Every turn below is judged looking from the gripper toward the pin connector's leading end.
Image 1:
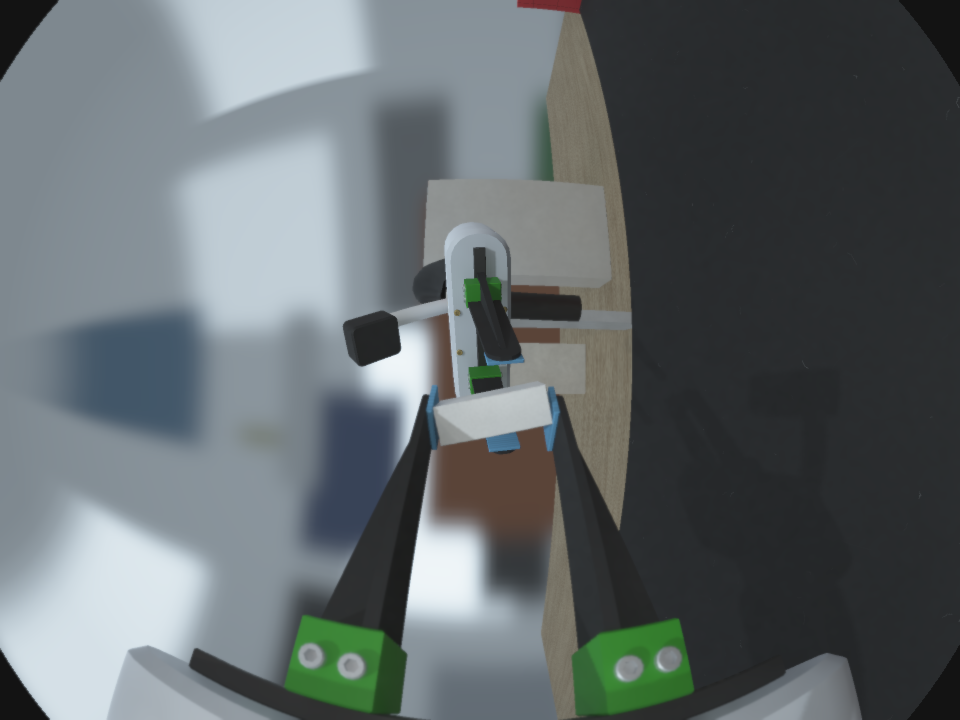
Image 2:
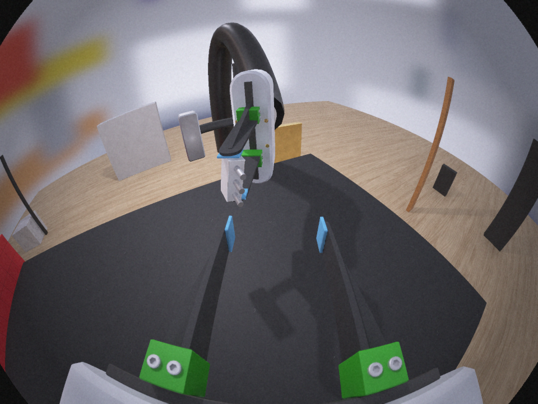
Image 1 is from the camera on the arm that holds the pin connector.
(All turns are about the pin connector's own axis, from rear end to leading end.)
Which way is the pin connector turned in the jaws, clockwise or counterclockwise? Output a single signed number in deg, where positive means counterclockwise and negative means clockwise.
+12
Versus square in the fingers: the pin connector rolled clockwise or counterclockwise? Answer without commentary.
counterclockwise
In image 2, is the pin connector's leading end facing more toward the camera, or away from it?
toward
